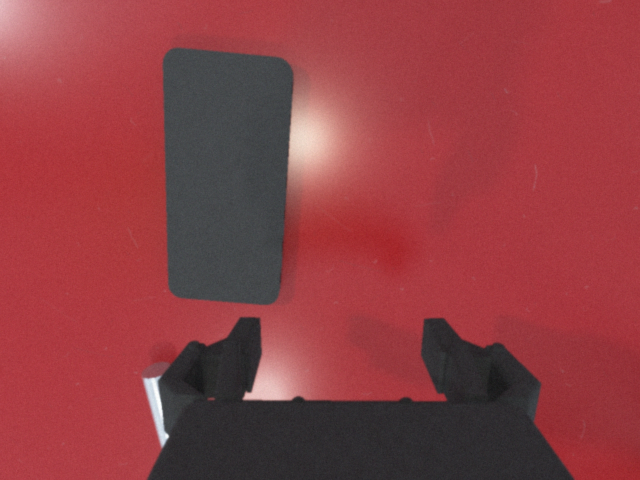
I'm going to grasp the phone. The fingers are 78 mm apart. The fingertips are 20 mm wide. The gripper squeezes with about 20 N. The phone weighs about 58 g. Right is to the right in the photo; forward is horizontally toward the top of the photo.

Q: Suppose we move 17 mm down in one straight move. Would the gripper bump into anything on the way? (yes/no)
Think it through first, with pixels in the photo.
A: Path of the gripper's tip: [341, 336] to [340, 319]
Height above the table: 52 mm to 35 mm
Nothing is in the way.
Answer: no

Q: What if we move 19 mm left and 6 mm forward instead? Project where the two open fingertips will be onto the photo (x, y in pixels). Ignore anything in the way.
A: [222, 325] and [384, 326]

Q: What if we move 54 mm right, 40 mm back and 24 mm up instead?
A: [375, 442] and [547, 443]

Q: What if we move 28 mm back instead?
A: [263, 385] and [417, 386]

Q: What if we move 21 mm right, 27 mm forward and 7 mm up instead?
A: [304, 290] and [477, 291]

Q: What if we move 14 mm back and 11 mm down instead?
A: [265, 347] and [414, 348]

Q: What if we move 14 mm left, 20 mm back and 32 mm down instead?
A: [247, 337] and [382, 338]

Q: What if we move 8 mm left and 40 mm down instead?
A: [257, 300] and [390, 301]

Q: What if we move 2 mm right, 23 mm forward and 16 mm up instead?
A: [259, 307] and [441, 308]
